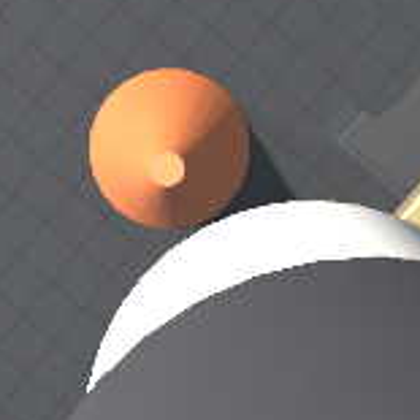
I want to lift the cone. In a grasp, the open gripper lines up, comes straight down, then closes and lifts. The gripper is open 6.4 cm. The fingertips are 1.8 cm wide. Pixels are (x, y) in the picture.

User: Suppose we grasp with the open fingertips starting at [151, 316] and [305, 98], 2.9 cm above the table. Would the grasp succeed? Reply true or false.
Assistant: false
